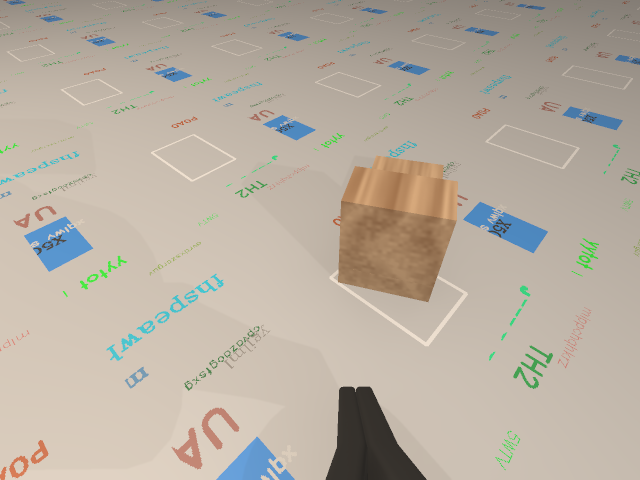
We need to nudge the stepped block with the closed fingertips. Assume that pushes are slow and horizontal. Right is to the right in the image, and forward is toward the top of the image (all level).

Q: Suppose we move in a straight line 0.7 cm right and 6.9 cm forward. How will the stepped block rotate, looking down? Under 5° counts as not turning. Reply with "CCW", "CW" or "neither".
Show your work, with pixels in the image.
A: The push goes from (355, 409) to (360, 249).
In the image, it goes mostly up.
The center of mass is at (396, 220). Projected to the push's height, it's at (394, 229).
The push's line passes left of the center of mass.
Pushing up, left of the center of mass, turns it clockwise.
Answer: CW

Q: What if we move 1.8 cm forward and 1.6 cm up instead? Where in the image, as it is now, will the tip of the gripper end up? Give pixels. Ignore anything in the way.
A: (354, 330)
